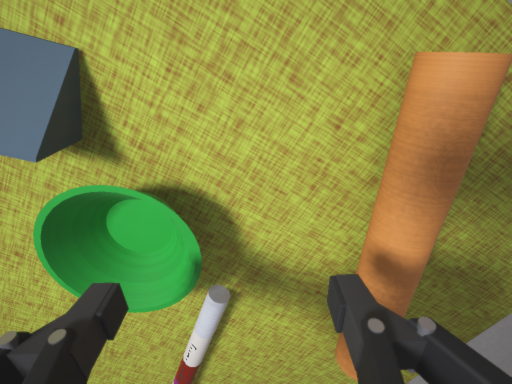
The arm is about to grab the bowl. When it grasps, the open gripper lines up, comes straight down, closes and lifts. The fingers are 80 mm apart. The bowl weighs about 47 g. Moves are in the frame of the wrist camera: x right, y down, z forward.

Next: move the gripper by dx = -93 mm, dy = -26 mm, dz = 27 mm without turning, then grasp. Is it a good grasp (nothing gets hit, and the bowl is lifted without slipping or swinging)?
No

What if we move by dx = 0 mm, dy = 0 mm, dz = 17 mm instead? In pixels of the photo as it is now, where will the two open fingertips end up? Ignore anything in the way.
(142, 281) and (318, 275)

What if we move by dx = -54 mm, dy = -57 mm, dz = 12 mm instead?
(15, 155) and (197, 148)

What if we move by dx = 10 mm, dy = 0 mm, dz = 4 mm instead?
(154, 291) and (351, 285)

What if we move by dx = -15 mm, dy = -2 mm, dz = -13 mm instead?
(64, 303) and (295, 295)
